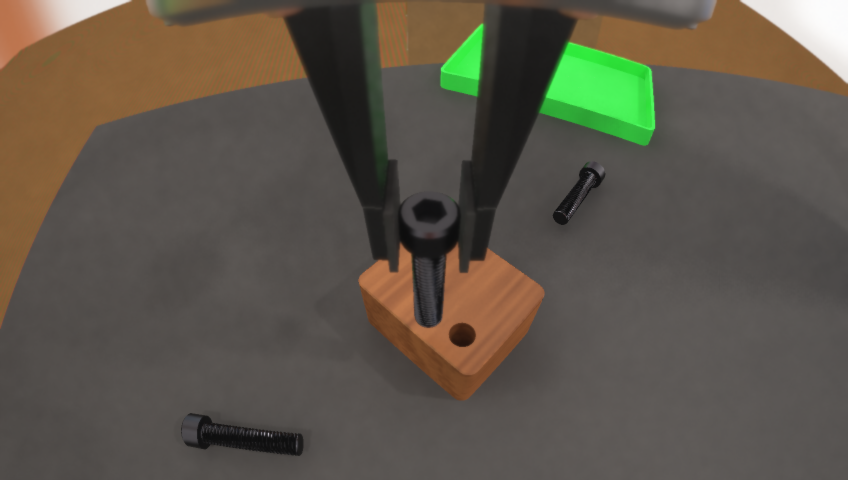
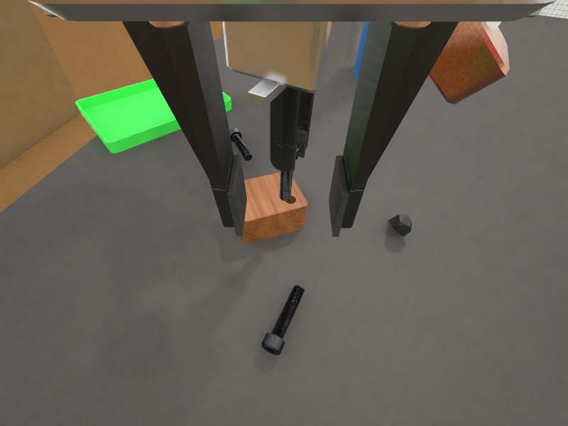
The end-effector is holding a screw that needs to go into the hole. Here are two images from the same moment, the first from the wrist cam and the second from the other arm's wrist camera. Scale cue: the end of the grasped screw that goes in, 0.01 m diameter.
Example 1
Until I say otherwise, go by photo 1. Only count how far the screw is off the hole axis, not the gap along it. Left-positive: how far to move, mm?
-13 mm
